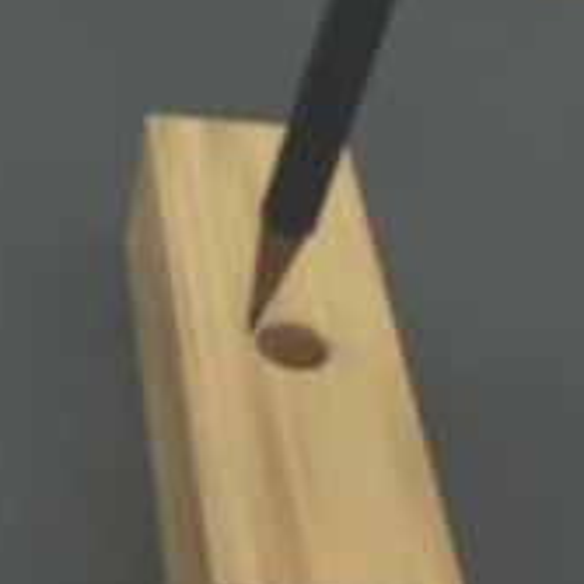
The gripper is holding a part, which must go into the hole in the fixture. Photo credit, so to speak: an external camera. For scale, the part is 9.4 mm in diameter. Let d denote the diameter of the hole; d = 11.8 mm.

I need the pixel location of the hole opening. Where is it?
[293, 342]
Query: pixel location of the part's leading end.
[249, 333]
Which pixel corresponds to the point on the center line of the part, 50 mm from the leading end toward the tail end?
[338, 69]
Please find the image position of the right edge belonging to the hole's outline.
[330, 351]
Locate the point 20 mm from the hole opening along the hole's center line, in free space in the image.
[315, 241]
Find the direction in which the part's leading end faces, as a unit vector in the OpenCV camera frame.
[-0.20, 0.87, 0.46]
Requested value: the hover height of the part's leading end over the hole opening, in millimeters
1.0 mm
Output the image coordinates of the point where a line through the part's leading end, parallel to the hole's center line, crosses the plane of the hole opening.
[248, 338]
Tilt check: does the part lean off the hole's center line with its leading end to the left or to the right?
Left
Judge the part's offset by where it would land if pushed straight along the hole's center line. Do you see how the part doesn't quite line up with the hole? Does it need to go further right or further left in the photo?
It needs to go further right.
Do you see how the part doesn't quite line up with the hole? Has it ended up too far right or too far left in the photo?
It's ended up too far left.
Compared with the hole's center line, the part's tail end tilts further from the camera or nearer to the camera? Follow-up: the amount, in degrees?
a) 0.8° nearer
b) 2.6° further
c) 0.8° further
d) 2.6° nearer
b
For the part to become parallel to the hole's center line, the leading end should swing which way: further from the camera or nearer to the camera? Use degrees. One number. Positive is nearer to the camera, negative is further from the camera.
-2.6
